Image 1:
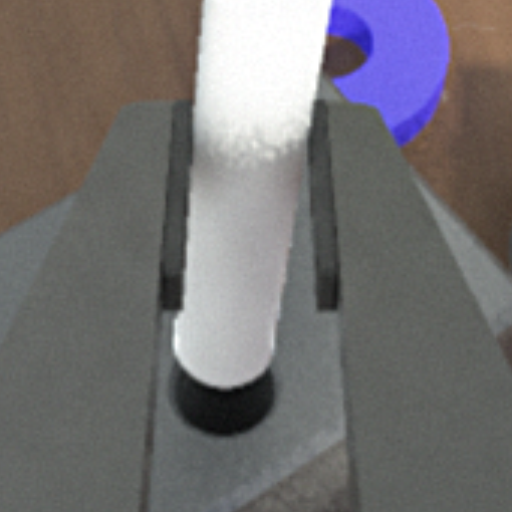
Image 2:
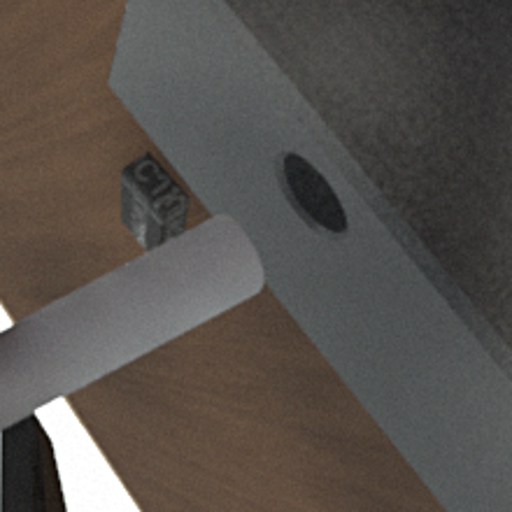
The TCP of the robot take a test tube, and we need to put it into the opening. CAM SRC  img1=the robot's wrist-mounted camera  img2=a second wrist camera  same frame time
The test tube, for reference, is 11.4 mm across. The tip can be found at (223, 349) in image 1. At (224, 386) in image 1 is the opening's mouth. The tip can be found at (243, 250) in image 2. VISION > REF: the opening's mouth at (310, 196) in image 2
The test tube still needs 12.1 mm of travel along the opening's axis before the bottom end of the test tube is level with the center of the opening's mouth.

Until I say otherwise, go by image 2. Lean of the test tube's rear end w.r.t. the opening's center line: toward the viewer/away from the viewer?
Away
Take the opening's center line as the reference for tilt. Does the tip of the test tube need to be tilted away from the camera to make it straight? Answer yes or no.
yes
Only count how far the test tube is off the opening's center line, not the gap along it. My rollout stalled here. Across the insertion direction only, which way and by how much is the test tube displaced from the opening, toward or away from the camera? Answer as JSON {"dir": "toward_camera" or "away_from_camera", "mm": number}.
{"dir": "toward_camera", "mm": 1}
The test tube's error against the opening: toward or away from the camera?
Toward
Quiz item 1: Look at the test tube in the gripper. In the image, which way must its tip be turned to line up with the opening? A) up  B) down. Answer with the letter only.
A
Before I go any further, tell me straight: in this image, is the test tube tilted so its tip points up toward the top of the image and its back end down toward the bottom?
No
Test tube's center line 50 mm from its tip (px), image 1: (261, 42)
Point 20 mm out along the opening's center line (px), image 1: (222, 307)
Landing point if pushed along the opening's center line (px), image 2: (315, 198)
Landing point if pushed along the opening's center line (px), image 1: (224, 395)
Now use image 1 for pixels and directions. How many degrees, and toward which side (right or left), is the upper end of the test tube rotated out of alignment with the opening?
5° to the right
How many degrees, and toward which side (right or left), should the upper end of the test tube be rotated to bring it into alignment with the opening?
5° to the left
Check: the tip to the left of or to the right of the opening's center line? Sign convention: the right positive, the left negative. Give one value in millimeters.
0
